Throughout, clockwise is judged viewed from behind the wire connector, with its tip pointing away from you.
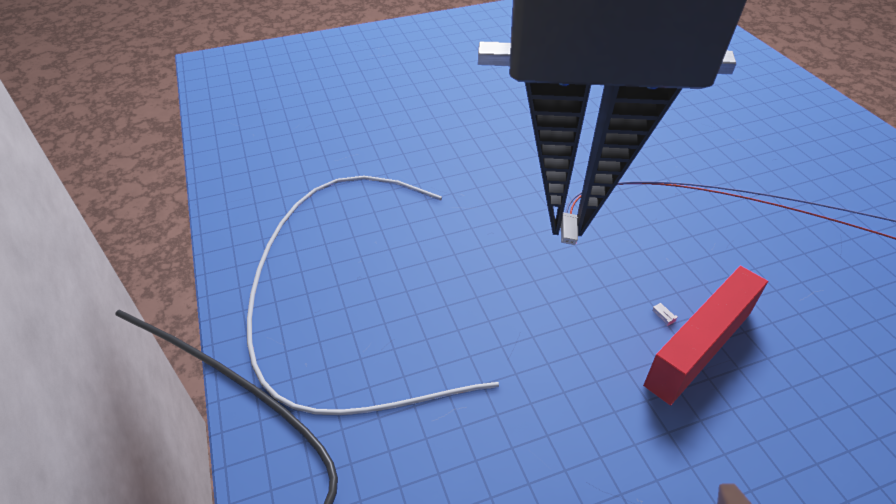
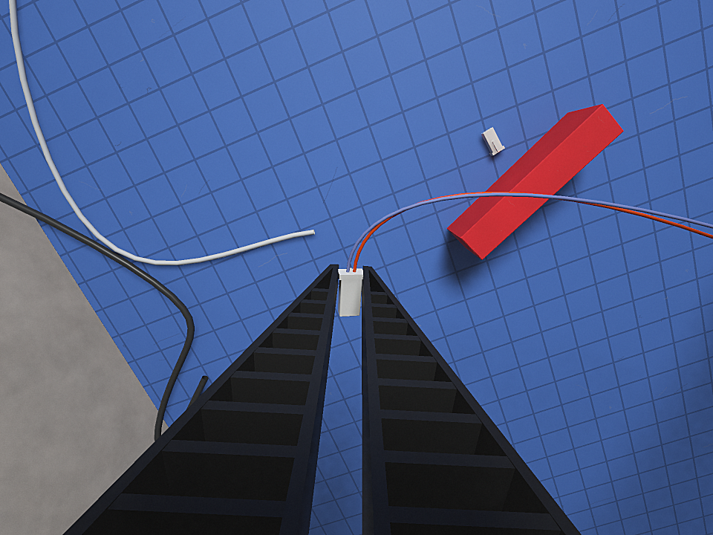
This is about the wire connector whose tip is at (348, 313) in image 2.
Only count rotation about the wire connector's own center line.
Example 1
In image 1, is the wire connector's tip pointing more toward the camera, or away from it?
Toward
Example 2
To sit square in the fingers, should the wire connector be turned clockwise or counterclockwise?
Clockwise
